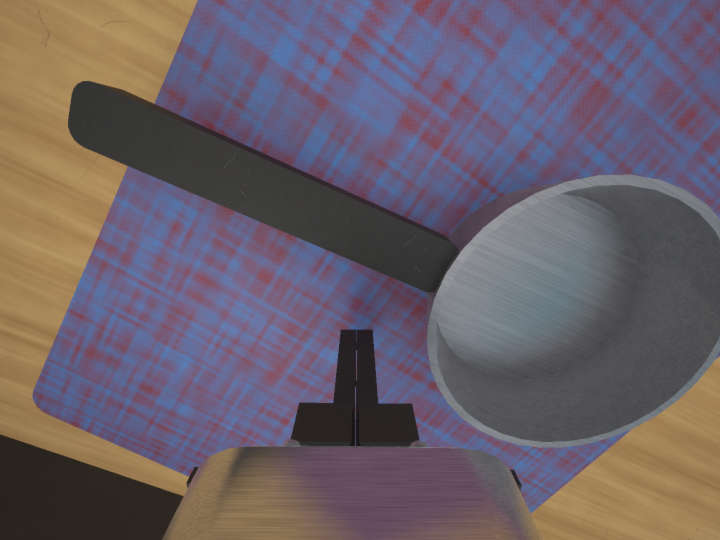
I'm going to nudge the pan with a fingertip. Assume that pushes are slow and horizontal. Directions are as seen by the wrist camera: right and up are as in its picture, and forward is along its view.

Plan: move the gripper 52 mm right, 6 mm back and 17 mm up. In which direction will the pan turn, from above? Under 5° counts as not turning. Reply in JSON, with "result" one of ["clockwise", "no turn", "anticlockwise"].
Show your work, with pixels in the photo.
The push goes from [356, 346] to [462, 314].
In the photo, it goes mostly right.
The center of mass is at [522, 294].
The push's line passes through the center of mass.
Pushing right, through the center of mass, slides it with almost no turn.
Answer: {"result": "no turn"}

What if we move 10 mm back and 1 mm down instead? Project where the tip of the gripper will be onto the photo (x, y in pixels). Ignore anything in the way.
[356, 353]
